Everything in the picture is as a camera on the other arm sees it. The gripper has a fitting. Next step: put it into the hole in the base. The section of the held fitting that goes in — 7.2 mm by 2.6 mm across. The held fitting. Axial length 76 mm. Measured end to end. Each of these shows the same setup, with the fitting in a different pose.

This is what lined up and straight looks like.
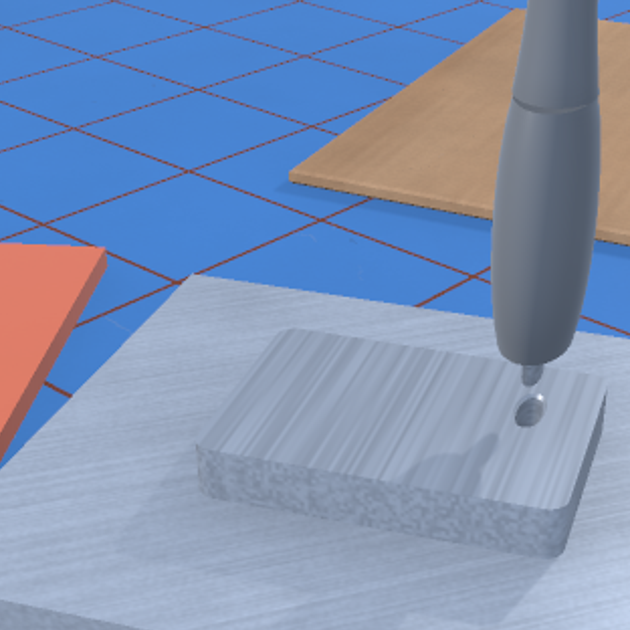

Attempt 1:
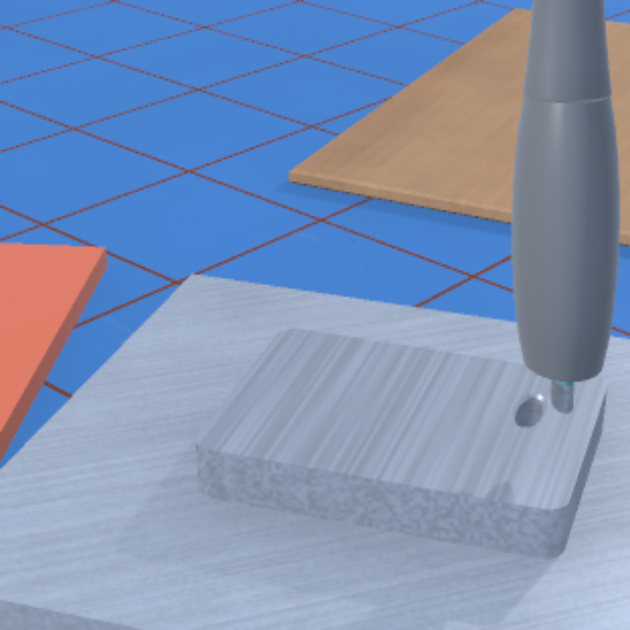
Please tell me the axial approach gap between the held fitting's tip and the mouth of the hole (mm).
6.8 mm

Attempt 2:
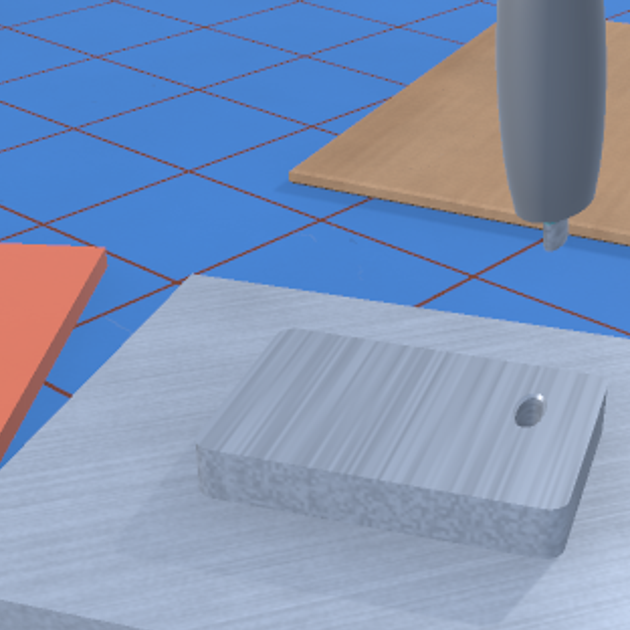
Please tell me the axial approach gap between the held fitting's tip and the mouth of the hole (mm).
20.8 mm

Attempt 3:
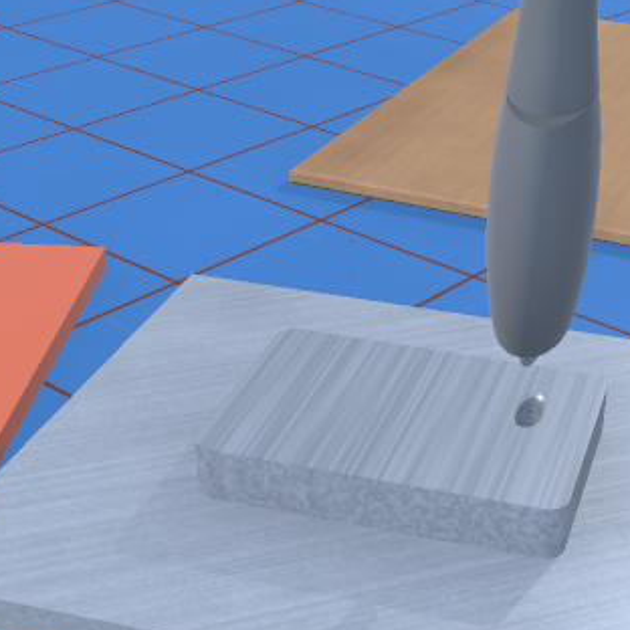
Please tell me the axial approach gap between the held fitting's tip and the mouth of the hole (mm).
10.5 mm

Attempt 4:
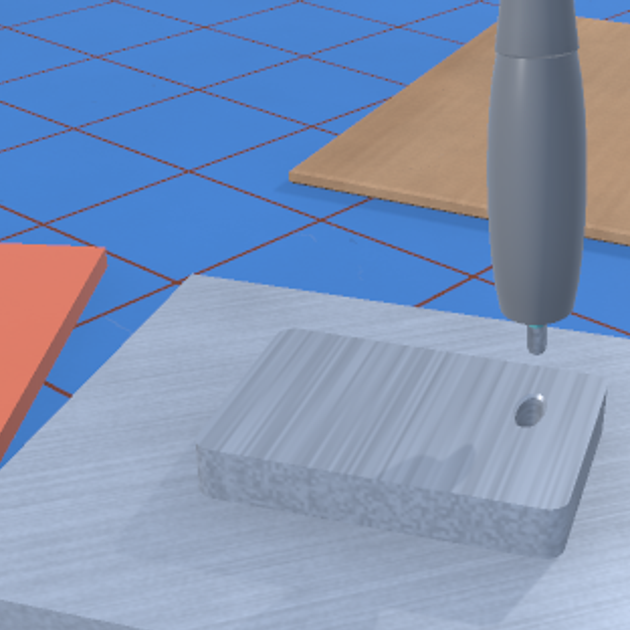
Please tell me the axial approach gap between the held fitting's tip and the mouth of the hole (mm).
8.6 mm

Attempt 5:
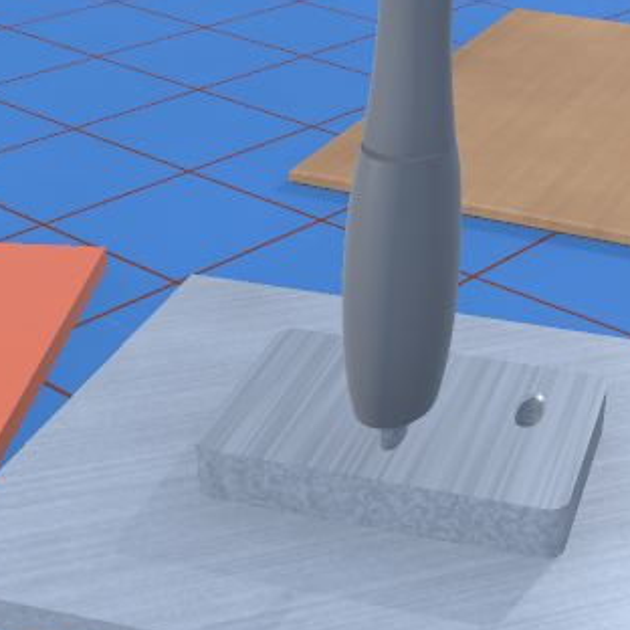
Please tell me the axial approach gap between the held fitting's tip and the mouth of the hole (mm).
4.0 mm

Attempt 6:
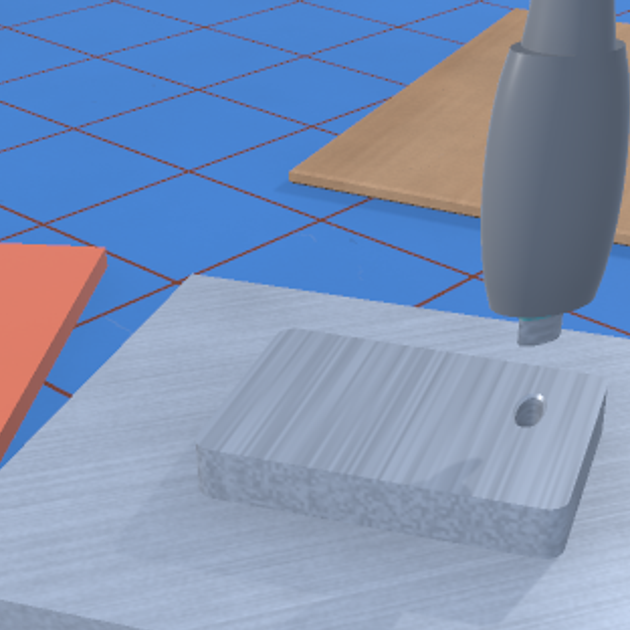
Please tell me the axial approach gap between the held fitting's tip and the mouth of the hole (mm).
9.5 mm

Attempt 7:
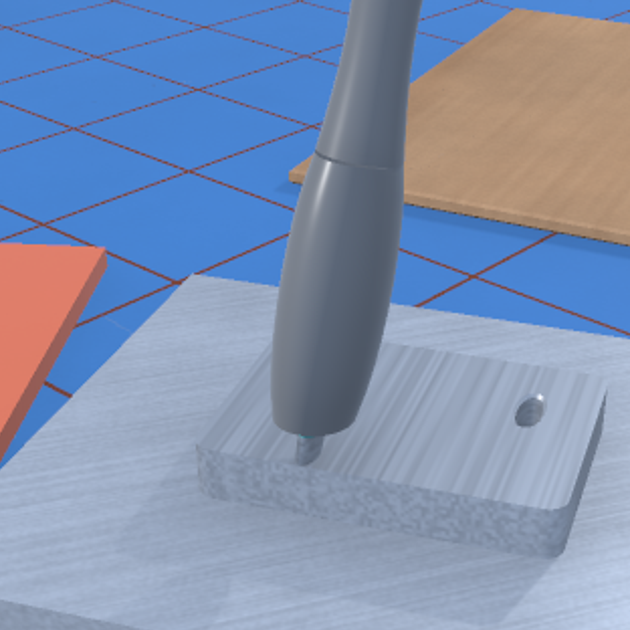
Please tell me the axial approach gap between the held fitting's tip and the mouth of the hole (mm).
1.0 mm
